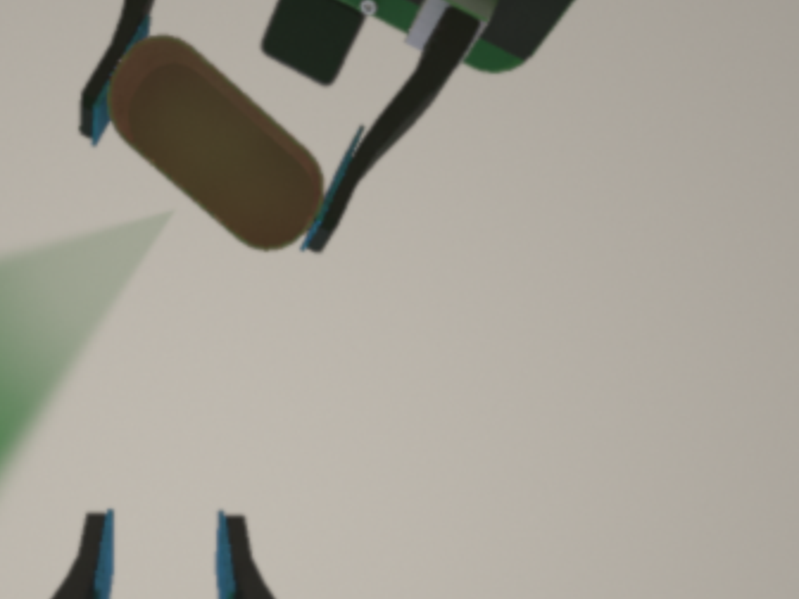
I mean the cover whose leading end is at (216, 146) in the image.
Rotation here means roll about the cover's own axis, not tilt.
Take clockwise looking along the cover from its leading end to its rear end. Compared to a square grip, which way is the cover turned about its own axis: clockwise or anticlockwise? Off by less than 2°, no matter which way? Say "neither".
Clockwise

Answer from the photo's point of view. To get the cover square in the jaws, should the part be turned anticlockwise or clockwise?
Anticlockwise
